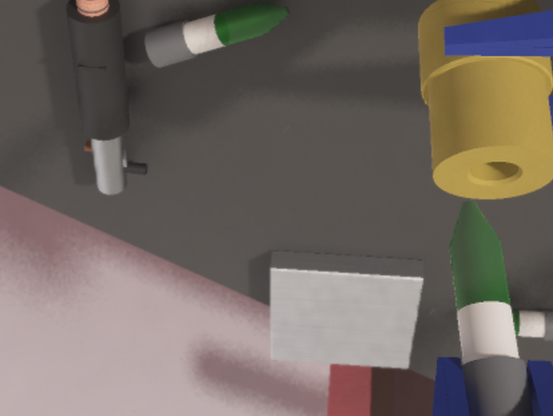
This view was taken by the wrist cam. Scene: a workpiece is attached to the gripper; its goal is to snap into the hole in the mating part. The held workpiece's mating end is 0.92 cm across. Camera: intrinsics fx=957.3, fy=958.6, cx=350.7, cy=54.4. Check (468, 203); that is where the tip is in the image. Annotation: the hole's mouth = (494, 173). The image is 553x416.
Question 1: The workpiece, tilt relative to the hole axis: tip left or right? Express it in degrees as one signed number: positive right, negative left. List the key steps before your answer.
Tip at (468, 203)
30 mm back along its center line: (491, 366)
If it were straight, that would be at (481, 369)
The difference has a component of 10.7 px right
At about 6.01 px/mm, that's 10.7 / 6.01 = 1.8 mm
Its rear end leans asin(1.8 / 30) = 3° that way, so its tip points left
Final answer: -3
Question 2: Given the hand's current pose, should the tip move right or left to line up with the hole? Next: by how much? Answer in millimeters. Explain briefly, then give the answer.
Tip at (468, 203), hole at (494, 173)
Gap along the axis ≈ 12.0 mm
Pushed straight in, it lands at (464, 144)
Its miss has a component of 27.9 px left
Scale that way ≈ 5.11 px/mm
Offset = 27.9 / 5.11 = 5.5 mm
Final answer: 5.5 mm right
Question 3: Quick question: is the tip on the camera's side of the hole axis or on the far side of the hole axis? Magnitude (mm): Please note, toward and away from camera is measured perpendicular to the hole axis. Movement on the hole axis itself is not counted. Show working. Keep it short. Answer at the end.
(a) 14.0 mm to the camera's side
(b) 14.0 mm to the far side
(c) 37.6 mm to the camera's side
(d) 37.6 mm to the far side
Tip at (468, 203), hole at (494, 173)
Gap along the axis ≈ 12.0 mm
Pushed straight in, it lands at (464, 144)
Its miss has a component of 31.2 px towards the camera
Scale that way ≈ 2.23 px/mm
Offset = 31.2 / 2.23 = 14.0 mm
Final answer: a
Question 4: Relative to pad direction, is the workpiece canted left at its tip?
yes
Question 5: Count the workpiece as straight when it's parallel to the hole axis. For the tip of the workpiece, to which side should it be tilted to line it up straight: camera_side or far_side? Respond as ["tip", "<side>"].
["tip", "camera_side"]
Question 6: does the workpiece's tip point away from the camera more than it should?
yes
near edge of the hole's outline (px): (494, 163)
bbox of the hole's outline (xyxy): [470, 163, 519, 184]
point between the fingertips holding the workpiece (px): (492, 369)
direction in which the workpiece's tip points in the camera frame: [-0.06, -0.82, 0.57]
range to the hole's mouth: 19.8 cm
